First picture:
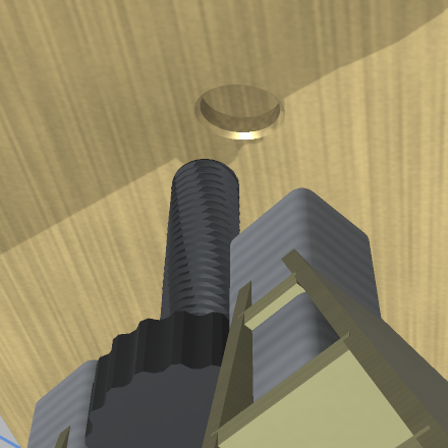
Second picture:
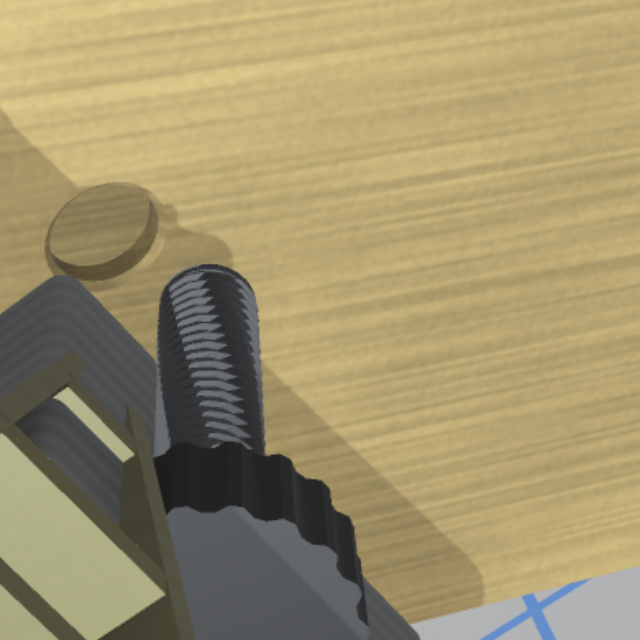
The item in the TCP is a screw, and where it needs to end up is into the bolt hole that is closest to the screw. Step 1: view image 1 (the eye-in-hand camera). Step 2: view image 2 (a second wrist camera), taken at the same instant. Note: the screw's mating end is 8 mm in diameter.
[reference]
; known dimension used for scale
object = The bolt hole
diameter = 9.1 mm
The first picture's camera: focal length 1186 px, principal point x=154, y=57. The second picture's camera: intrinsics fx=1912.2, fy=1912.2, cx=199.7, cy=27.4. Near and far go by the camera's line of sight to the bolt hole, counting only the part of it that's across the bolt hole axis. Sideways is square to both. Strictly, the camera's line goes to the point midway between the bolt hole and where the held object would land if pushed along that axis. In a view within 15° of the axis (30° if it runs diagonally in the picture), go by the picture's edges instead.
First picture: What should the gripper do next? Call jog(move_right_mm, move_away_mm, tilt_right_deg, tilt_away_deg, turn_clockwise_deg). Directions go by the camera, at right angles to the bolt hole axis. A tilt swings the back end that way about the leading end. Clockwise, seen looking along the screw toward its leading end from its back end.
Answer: jog(3.2, -7.5, -2, 21, 0)
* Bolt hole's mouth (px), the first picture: x=239, y=112
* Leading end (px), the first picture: x=205, y=185
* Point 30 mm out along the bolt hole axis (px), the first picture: x=222, y=360
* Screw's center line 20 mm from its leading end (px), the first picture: x=200, y=301
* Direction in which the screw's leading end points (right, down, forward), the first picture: [0.06, -0.49, 0.87]
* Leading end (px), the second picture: x=208, y=304
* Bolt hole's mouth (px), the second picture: x=106, y=237
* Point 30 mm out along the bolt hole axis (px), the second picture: x=245, y=482
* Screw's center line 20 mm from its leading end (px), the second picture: x=209, y=453
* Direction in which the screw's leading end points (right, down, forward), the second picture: [0.00, -0.38, 0.92]
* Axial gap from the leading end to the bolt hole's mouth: 5.1 mm
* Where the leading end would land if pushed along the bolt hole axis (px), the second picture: x=186, y=268
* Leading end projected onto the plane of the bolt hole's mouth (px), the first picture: x=208, y=149
